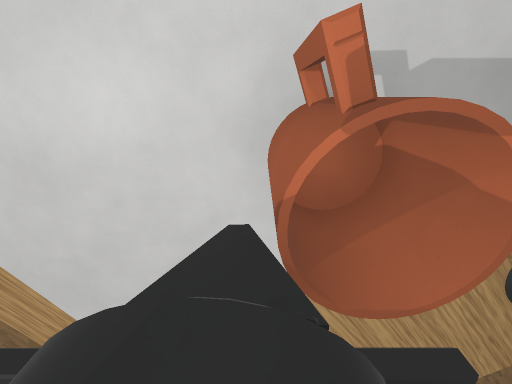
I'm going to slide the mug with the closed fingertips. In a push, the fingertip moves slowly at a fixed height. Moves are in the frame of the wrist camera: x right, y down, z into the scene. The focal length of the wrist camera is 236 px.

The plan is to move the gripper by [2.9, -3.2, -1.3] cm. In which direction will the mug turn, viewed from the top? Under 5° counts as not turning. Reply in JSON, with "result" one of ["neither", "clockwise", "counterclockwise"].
{"result": "clockwise"}
